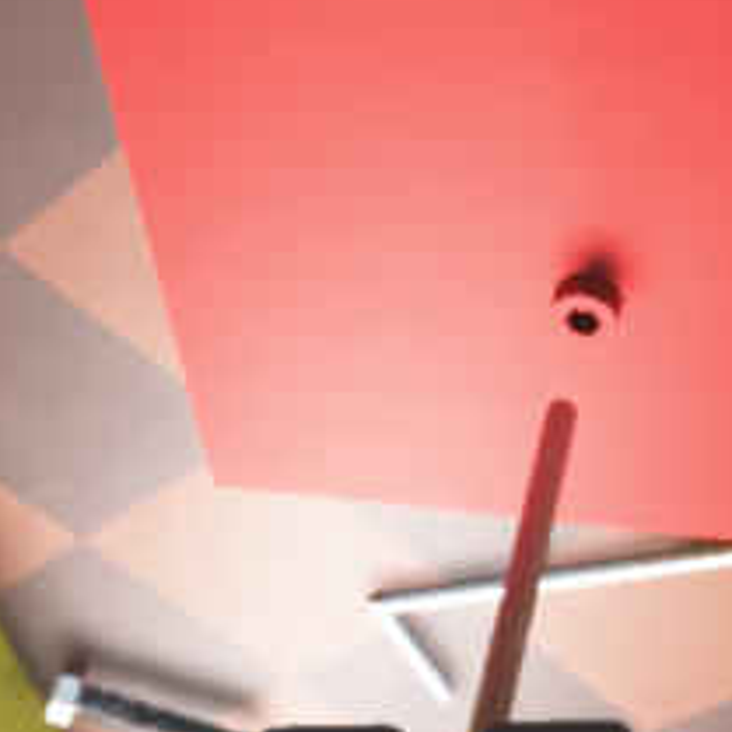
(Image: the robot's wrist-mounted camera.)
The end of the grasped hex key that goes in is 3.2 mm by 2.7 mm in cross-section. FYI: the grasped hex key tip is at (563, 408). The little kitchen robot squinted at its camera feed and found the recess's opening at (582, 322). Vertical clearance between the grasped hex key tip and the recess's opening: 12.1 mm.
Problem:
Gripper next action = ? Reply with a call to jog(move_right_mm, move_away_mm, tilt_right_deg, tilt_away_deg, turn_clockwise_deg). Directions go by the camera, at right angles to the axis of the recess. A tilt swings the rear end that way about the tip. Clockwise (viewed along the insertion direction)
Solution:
jog(-0.1, -0.3, 0, 0, 0)
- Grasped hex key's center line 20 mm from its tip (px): (526, 567)
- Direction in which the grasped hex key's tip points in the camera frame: [0.12, -0.68, 0.72]
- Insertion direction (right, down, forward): [0.13, -0.68, 0.72]
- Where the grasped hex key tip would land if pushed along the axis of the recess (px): (582, 324)
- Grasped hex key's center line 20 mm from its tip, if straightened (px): (525, 566)
